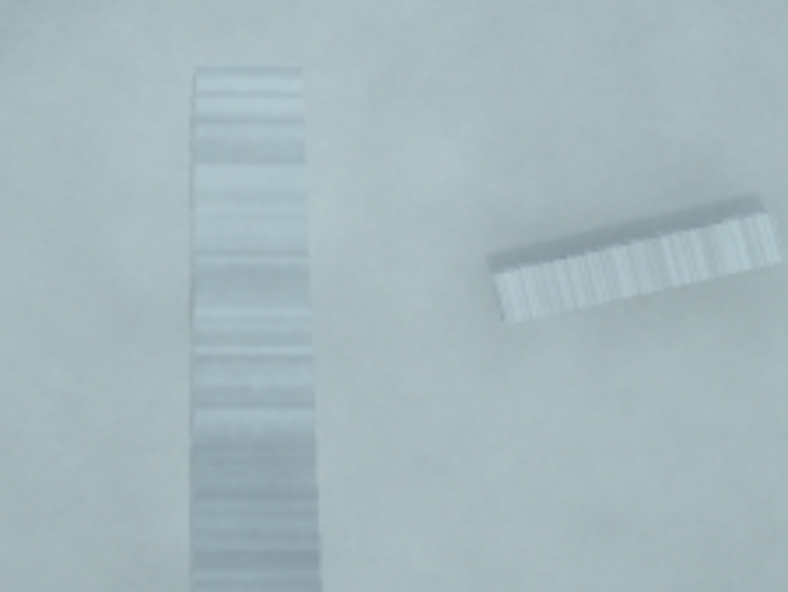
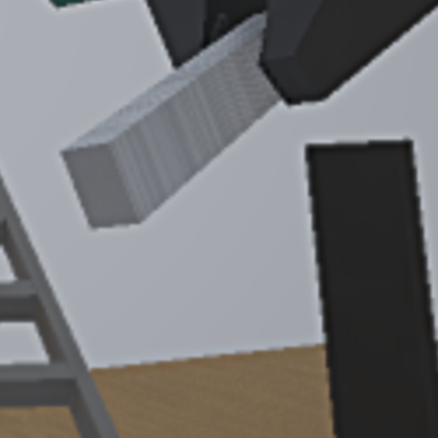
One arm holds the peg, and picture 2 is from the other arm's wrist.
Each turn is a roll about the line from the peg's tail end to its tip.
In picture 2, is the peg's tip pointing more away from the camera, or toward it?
toward
